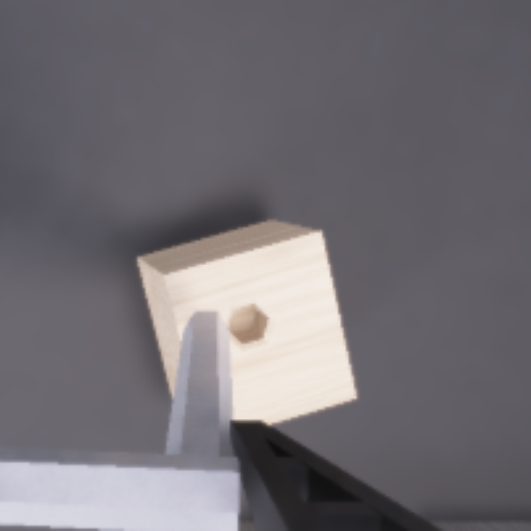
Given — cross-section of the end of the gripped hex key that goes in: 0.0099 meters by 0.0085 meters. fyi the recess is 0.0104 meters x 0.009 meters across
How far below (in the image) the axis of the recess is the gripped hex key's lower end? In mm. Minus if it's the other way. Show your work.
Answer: Tip at (206, 329), recess at (250, 324)
Gap along the axis ≈ 17.6 mm
Pushed straight in, it lands at (188, 315)
Its miss has a component of 11.2 px toward the top of the picture
Scale that way ≈ 4.18 px/mm
Offset = 11.2 / 4.18 = 2.7 mm
Final answer: -2.7

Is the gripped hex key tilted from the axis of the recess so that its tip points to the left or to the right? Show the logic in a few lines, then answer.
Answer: Tip at (206, 329)
50 mm back along its center line: (202, 404)
If it were straight, that would be at (280, 386)
The difference has a component of 74.9 px to the left
At about 5.95 px/mm, that's 74.9 / 5.95 = 12.6 mm
Its back end leans asin(12.6 / 50) = 15° that way, so its tip points to the right
Final answer: Right

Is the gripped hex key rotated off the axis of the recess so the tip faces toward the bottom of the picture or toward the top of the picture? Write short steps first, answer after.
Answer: Tip at (206, 329)
50 mm back along its center line: (202, 404)
If it were straight, that would be at (280, 386)
The difference has a component of 18.2 px toward the bottom of the picture
At about 5.95 px/mm, that's 18.2 / 5.95 = 3.1 mm
Its back end leans asin(3.1 / 50) = 4° that way, so its tip points toward the top of the picture
Final answer: Up

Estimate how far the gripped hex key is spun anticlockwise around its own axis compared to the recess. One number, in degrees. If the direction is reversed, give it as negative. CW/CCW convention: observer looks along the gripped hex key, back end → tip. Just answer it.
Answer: -15
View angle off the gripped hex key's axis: 14°
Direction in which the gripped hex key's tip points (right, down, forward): [0.12, -0.23, 0.97]
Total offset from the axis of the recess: 15.3 mm
